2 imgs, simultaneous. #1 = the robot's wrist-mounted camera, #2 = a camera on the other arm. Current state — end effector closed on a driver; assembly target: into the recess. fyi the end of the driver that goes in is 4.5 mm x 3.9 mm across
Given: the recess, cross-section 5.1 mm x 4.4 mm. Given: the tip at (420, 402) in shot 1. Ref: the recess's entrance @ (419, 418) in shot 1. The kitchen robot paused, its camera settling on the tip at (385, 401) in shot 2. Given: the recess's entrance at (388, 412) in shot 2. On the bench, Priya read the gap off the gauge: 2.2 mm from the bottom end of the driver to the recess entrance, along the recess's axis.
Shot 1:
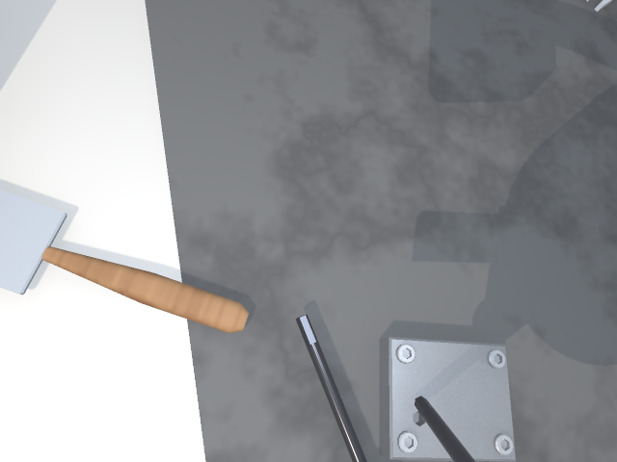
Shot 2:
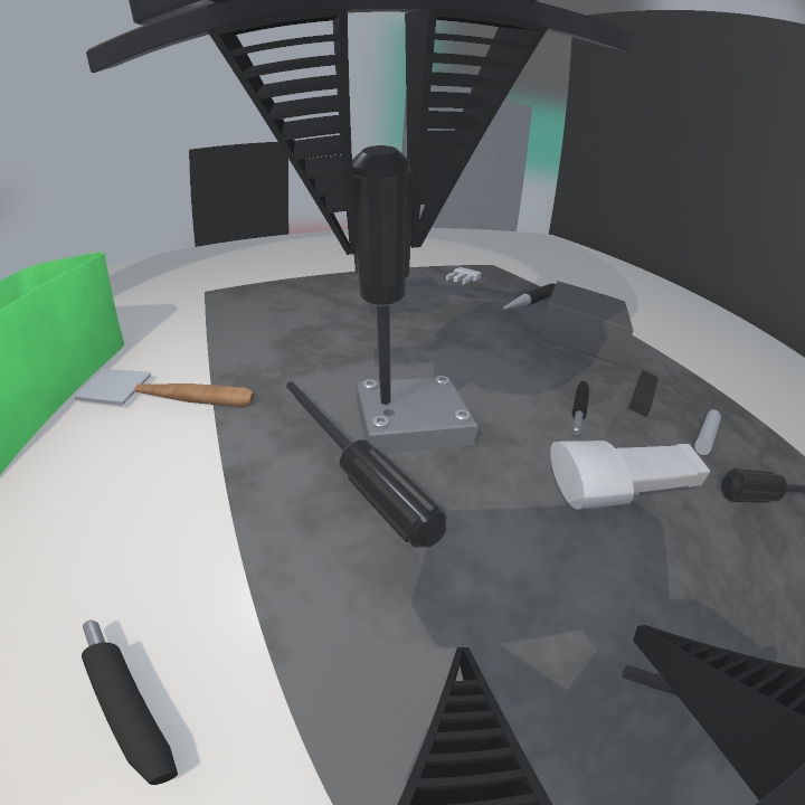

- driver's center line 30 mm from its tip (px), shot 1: (452, 445)
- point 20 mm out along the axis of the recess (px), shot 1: (447, 424)
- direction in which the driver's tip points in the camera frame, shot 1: [-0.05, -0.01, 1.00]
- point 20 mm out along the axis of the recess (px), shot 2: (391, 370)
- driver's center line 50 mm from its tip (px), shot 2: (383, 310)
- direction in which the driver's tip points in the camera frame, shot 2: [0.00, 0.58, 0.82]
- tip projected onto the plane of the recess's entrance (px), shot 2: (385, 405)
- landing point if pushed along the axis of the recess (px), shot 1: (417, 401)
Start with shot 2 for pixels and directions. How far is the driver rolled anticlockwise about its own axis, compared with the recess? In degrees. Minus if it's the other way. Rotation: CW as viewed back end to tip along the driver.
1.3
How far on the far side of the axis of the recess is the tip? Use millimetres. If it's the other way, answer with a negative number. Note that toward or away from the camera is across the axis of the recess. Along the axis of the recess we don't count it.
5.0
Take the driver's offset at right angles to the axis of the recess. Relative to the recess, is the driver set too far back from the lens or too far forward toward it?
Too far back from the lens, 5.0 mm.
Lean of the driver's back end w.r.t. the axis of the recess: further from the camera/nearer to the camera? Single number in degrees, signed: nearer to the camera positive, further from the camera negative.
20.0
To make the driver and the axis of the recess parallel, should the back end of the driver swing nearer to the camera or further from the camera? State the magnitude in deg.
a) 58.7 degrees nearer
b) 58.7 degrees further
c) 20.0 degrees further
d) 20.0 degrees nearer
c
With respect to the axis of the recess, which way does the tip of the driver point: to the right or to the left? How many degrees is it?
right, 2.7 degrees
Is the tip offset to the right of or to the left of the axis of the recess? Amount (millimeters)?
left, 1.7 mm
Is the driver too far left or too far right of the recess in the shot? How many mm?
Left, 1.7 mm
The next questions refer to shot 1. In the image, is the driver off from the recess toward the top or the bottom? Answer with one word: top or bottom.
top
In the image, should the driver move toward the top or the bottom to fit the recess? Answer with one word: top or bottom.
bottom
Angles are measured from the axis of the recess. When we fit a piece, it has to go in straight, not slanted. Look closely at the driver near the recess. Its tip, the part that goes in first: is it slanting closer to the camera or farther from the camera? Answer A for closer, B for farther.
B
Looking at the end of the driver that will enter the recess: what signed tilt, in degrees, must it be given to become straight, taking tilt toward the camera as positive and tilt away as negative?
4.9°
